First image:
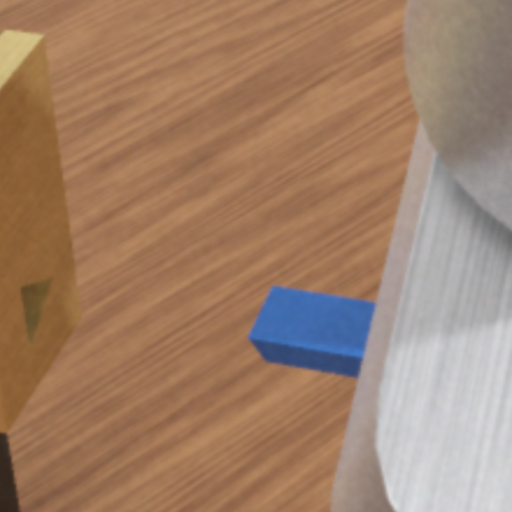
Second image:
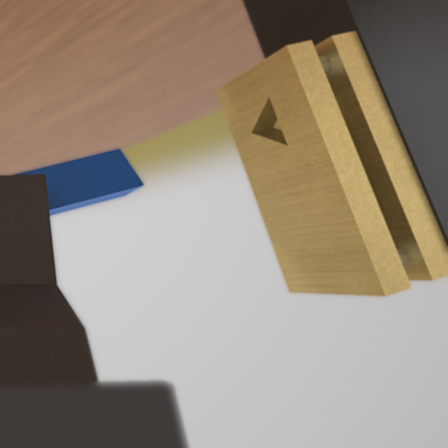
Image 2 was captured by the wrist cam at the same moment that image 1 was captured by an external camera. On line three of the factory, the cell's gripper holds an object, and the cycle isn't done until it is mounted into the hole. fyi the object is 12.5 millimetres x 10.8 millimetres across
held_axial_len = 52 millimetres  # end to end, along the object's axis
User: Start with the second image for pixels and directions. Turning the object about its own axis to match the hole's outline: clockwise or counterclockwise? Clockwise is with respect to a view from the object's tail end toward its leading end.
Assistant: Clockwise
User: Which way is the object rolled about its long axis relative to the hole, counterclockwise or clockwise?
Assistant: Counterclockwise
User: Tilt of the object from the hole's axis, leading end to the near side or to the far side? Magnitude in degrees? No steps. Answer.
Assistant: 0 deg
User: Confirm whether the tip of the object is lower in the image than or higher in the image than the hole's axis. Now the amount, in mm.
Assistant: Lower, 4.0 mm
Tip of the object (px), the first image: [261, 328]
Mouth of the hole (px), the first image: [34, 304]
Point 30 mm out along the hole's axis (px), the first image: [203, 335]
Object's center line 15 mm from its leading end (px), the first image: [352, 343]
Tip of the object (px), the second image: [130, 176]
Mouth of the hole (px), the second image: [268, 125]
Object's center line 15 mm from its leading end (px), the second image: [71, 191]
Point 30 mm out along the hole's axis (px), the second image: [162, 151]
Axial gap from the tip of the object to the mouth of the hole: 40.1 mm
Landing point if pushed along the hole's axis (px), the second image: [275, 139]
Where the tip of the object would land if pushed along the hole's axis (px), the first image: [31, 286]
